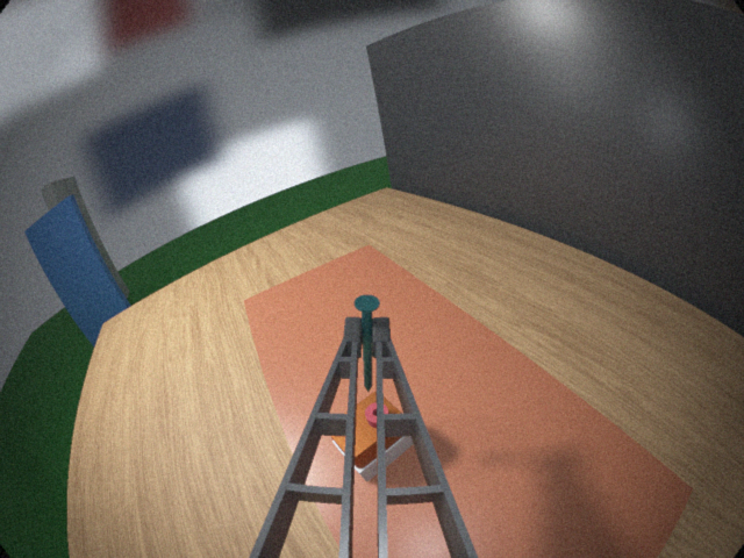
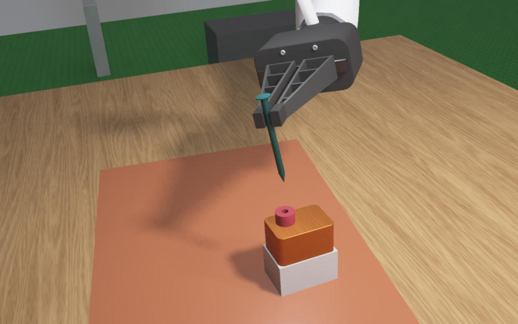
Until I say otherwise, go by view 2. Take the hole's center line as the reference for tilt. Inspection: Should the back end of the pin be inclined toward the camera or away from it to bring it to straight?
The back end should be inclined 3° toward the camera.

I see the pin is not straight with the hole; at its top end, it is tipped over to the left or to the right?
It is tipped to the left.
